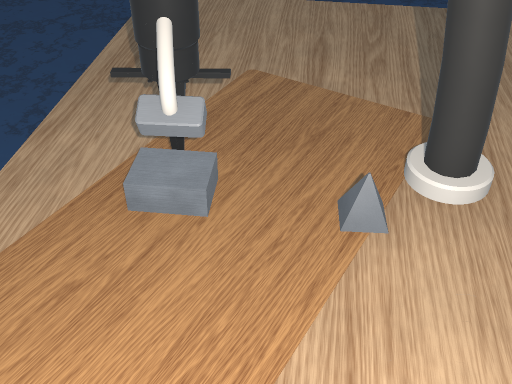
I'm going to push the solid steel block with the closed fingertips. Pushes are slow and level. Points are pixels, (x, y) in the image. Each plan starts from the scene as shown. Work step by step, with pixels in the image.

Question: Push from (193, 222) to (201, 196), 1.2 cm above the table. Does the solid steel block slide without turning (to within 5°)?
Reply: Center of mass: (173, 181)
Looking along the push, its line passes 3.1 cm right of the center of mass.
Pushing on the right turns it counterclockwise.
Answer: No

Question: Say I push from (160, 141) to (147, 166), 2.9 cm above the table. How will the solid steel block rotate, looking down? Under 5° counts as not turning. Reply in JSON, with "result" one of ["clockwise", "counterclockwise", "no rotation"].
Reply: Center of mass: (173, 181)
Looking along the push, its line passes 2.7 cm right of the center of mass.
Pushing on the right turns it counterclockwise.
Answer: {"result": "counterclockwise"}

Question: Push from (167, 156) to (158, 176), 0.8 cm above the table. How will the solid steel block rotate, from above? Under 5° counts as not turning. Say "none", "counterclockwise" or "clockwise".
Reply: Center of mass: (173, 181)
Looking along the push, its line passes 2.1 cm right of the center of mass.
Pushing on the right turns it counterclockwise.
Answer: counterclockwise
